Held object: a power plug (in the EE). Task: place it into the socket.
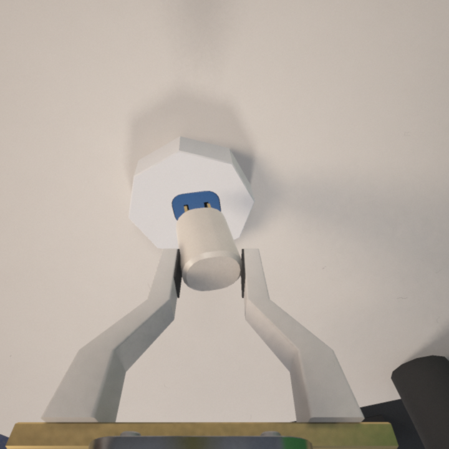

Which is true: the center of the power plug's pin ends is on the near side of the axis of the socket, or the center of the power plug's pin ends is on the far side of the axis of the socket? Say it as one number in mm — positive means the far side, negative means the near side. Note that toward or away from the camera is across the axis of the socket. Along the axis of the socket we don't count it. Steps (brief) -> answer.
Tip at (197, 209), socket at (196, 208)
Gap along the axis ≈ 20.3 mm
Pushed straight in, it lands at (196, 189)
Its miss has a component of 18.5 px to the near side
Scale that way ≈ 1.35 px/mm
Offset = 18.5 / 1.35 = 13.7 mm
So: -13.7
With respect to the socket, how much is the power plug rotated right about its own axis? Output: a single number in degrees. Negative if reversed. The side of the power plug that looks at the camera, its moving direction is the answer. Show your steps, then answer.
Across its tip, its midline runs from (184, 211) to (209, 208)
Matched to the socket, that would run from (184, 212) to (209, 206)
So it's rolled about 6° right
So: 6
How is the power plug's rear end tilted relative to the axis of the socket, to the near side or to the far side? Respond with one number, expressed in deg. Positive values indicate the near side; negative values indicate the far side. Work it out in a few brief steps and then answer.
Tip at (197, 209)
50 mm back along its center line: (212, 267)
If it were straight, that would be at (198, 277)
The difference has a component of 8.6 px to the near side
At about 1.61 px/mm, that's 8.6 / 1.61 = 5.3 mm
Its rear end leans asin(5.3 / 50) = 6° that way, so its tip points to the far side
So: 6
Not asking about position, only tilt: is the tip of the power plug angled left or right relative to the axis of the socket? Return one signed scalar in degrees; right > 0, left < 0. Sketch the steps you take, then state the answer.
Tip at (197, 209)
50 mm back along its center line: (212, 267)
If it were straight, that would be at (198, 277)
The difference has a component of 13.9 px right
At about 2.36 px/mm, that's 13.9 / 2.36 = 5.9 mm
Its rear end leans asin(5.9 / 50) = 7° that way, so its tip points left
So: -7
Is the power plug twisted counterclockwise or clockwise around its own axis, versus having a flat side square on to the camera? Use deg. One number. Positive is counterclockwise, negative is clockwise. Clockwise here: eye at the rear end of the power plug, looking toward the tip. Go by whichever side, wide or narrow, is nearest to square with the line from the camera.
-9
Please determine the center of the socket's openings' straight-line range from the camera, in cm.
19.6 cm
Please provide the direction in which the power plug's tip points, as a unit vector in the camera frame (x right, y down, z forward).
[-0.20, -0.53, 0.82]
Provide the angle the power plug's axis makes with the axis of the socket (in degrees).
9
